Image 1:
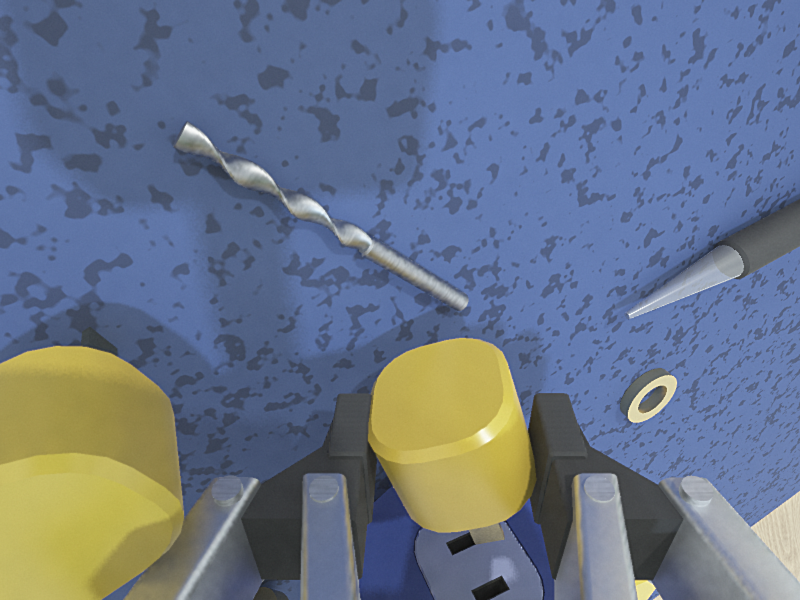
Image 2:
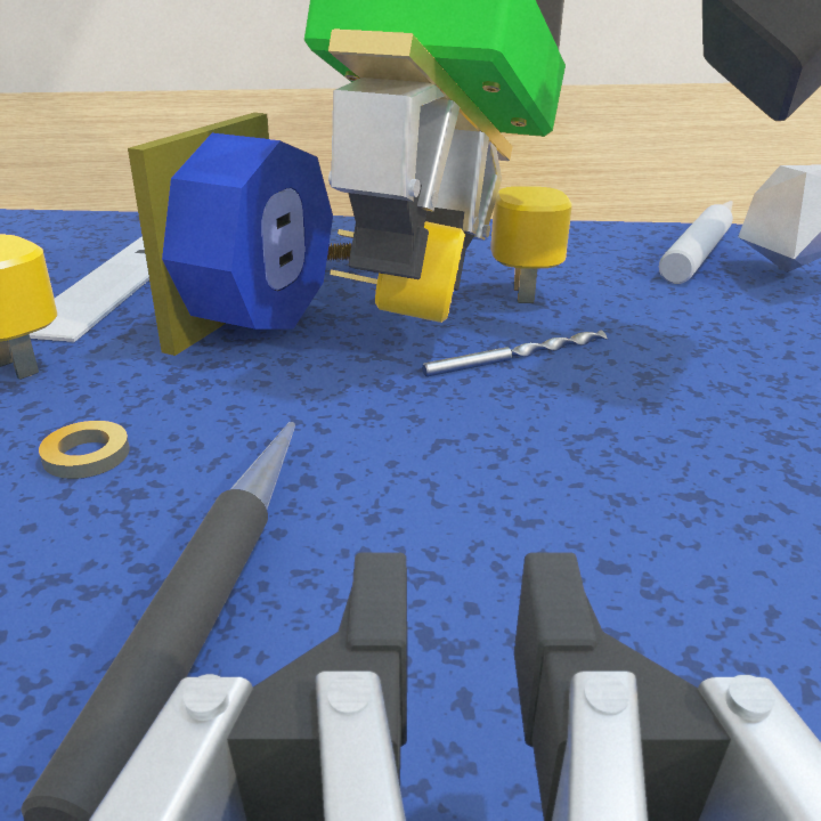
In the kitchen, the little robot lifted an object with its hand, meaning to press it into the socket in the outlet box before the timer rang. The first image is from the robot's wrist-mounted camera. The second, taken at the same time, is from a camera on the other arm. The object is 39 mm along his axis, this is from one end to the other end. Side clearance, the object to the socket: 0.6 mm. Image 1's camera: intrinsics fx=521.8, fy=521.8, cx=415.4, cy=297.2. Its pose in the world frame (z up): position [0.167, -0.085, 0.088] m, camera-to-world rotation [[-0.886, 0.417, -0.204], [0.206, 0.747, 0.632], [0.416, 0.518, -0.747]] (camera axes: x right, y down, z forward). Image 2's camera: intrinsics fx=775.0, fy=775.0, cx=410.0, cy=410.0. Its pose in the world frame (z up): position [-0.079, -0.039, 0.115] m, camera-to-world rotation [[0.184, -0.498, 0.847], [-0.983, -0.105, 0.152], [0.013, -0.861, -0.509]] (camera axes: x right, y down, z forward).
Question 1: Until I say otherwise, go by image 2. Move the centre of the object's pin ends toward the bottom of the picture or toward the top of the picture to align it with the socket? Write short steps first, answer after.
Tip at (334, 252), socket at (284, 240)
Gap along the axis ≈ 19.3 mm
Pushed straight in, it lands at (282, 243)
Its miss has a component of 4.2 px toward the bottom of the picture
Scale that way ≈ 3.13 px/mm
Offset = 4.2 / 3.13 = 1.3 mm
Answer: Up
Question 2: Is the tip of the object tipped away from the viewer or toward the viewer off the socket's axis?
Toward
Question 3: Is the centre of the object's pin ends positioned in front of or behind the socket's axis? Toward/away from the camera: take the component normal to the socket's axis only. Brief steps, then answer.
Image 2: tip at (334, 252), socket at (284, 240)
Image 1: tip at (487, 512), socket at (476, 565)
Let g be the gap along the axis, d the offset away from image 2's camera, and s the offset downward in image 2
s ≈ 1.3 mm
In image 2 it looks 15.9 mm out along the axis: 0.86 g + 0.51 d = 15.9
In image 1 it looks 0.9 mm across the axis (right is positive): -0.97 d - 0.26 s = 0.9
Solving: g = 19.2 mm, d = -1.3 mm
Answer: In front
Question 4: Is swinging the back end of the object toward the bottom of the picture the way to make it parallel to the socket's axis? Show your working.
Tip at (334, 252)
30 mm back along its center line: (427, 271)
If it were straight, that would be at (422, 266)
The difference has a component of 4.3 px toward the bottom of the picture
At about 3.28 px/mm, that's 4.3 / 3.28 = 1.3 mm
Its back end leans asin(1.3 / 30) = 2° that way, so its tip points toward the top of the picture
Answer: No
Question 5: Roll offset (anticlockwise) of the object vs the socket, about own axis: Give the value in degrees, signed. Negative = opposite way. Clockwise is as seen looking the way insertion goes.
-25
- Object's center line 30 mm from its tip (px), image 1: (449, 422)
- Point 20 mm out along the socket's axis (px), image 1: (482, 516)
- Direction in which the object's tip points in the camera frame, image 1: [0.31, 0.79, 0.52]
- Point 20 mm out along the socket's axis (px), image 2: (339, 248)
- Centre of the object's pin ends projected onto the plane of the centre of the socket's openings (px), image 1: (481, 559)
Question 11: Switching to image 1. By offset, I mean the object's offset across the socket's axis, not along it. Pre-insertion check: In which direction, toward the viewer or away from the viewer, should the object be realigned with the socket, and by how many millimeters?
Toward the viewer, 1.6 mm
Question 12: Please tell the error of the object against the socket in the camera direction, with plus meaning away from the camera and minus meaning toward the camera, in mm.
+1.6 mm
